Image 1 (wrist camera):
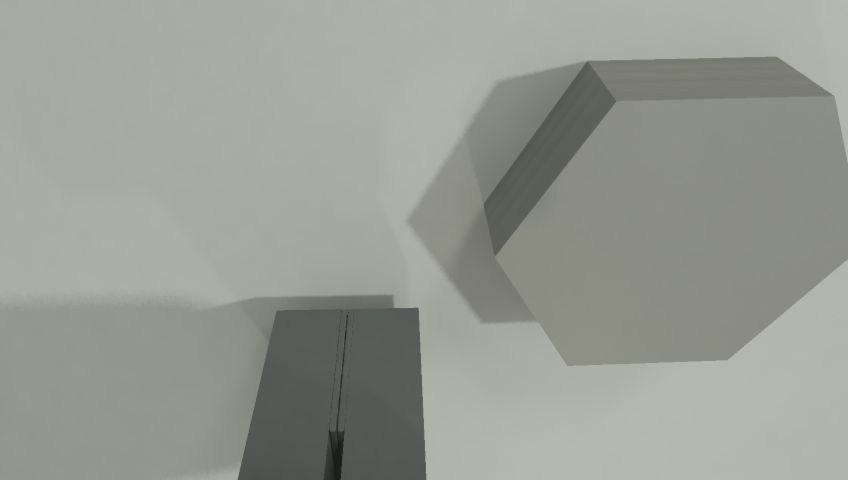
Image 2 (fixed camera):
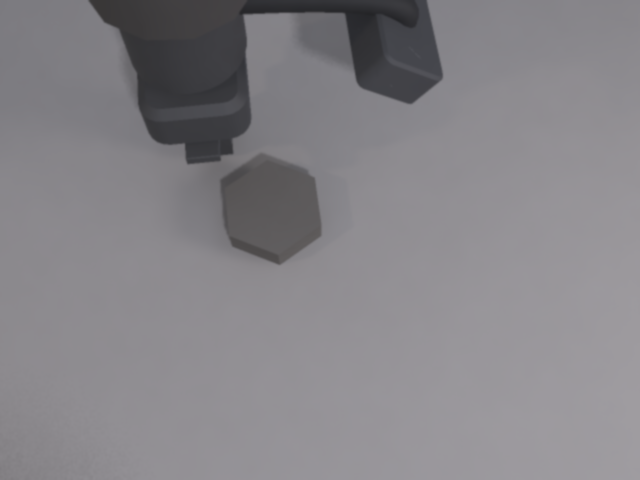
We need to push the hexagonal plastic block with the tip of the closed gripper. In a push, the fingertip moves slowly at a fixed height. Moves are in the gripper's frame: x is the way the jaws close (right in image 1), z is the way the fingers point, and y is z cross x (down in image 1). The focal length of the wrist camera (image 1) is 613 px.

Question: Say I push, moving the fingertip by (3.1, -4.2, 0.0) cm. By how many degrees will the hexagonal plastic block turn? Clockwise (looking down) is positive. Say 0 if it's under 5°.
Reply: 37

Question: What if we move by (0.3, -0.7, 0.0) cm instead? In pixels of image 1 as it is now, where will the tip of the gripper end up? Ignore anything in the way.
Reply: (363, 326)

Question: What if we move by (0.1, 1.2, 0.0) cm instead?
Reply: (359, 392)
